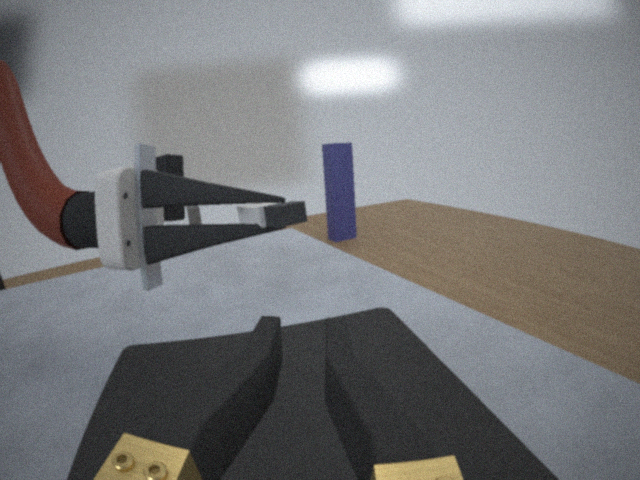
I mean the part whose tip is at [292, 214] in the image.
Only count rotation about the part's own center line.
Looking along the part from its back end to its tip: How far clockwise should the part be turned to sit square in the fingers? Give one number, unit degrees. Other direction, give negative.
-7.3

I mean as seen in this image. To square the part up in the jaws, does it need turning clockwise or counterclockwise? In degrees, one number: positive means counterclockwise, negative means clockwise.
-7.3

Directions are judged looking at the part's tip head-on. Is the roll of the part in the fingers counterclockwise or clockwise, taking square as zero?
counterclockwise

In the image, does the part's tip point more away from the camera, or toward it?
toward

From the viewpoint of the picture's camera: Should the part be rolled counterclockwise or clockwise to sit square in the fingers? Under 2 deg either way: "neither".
clockwise
